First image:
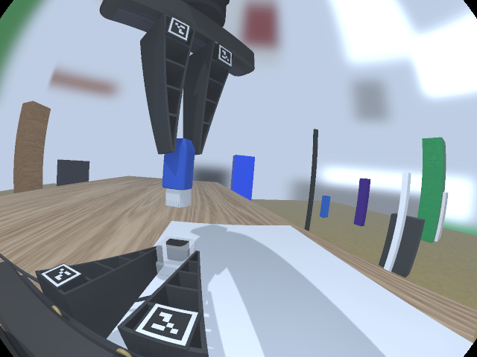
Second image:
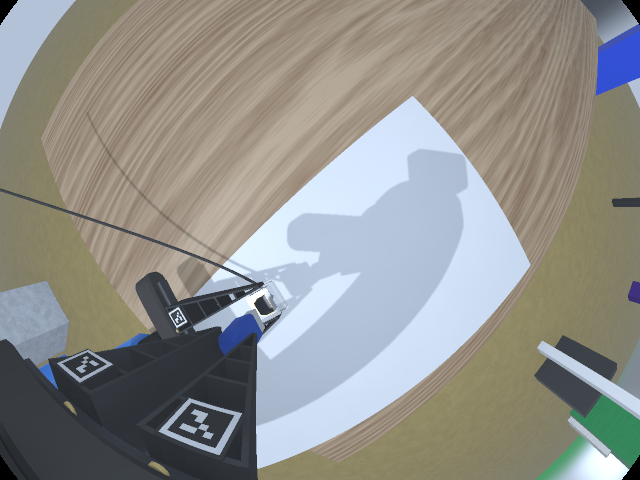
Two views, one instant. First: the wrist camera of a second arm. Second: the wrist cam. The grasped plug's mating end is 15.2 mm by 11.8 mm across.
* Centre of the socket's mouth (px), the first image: (176,242)
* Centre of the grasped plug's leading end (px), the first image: (176,205)
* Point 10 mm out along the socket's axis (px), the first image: (175,229)
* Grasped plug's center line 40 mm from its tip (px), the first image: (180,146)
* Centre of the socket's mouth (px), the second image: (263,306)
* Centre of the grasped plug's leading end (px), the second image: (253,320)
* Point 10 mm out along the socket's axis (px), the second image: (259,310)
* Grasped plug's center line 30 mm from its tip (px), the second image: (239,339)
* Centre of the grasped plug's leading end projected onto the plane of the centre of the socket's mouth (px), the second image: (263,308)
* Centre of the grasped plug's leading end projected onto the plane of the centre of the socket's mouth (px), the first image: (178,243)
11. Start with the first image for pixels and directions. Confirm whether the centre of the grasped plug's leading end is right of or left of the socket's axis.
Right
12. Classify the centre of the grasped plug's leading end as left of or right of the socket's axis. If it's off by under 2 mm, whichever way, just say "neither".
neither
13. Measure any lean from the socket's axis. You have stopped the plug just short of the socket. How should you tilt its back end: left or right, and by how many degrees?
Left, 2°
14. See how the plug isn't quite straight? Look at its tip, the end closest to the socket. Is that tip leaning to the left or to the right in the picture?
Left
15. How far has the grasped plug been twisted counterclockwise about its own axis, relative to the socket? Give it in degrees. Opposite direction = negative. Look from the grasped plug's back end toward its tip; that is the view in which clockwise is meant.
-7
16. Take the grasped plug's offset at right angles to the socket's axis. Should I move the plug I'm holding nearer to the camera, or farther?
I should move it farther.
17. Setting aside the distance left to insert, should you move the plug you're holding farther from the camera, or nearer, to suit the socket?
Farther
